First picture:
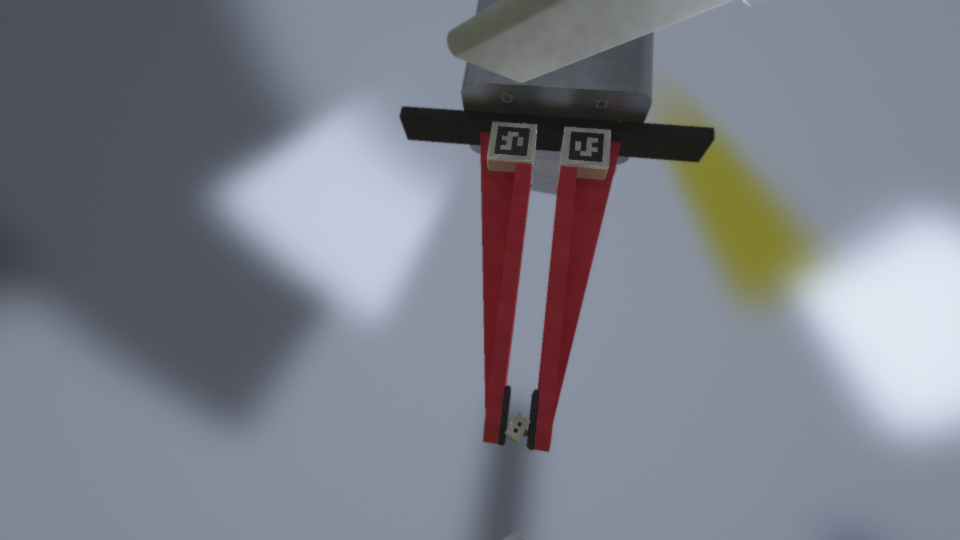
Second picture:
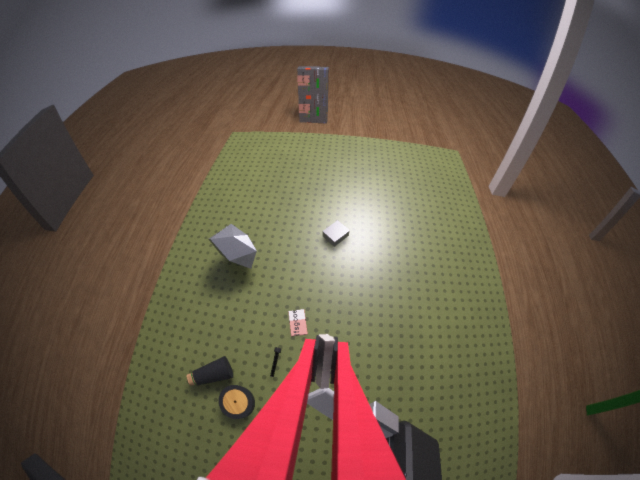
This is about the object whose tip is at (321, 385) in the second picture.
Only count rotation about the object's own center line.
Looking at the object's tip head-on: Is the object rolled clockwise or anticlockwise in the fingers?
Clockwise

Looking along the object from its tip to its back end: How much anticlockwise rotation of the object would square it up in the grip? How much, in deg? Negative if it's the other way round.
26

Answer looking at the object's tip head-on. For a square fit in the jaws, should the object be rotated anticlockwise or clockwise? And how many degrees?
Anticlockwise, 26 degrees
